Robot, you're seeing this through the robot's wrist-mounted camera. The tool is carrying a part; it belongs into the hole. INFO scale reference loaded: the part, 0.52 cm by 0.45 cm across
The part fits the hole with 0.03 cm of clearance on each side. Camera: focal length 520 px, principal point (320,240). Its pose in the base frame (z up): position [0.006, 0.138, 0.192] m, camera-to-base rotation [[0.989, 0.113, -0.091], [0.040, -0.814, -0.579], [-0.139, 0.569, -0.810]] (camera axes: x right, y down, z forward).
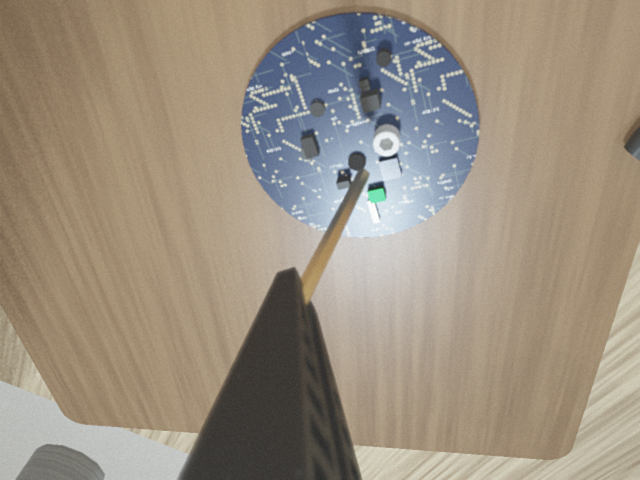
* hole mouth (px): (386,144)
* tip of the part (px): (363,174)
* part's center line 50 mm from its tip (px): (323,254)
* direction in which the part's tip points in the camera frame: [0.30, -0.56, 0.77]
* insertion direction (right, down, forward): [0.14, -0.57, 0.81]
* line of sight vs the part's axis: 31°
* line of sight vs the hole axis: 24°
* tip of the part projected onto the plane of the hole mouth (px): (366,157)
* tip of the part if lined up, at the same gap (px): (384,160)
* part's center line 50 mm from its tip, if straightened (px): (351,256)
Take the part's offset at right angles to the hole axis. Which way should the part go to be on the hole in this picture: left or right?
right
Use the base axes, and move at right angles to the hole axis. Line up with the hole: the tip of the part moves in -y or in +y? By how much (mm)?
+y, 6.2 mm
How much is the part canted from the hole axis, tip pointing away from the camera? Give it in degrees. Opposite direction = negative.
-1
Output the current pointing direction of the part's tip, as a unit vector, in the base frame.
[0.16, 0.02, -0.99]
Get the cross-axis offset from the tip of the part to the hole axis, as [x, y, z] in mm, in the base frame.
[7.0, 6.2, 0.0]
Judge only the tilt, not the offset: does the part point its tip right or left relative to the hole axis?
right
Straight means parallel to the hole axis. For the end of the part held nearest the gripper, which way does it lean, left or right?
left
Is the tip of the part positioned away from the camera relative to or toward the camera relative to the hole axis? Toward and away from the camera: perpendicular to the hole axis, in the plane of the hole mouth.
away
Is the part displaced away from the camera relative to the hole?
Yes
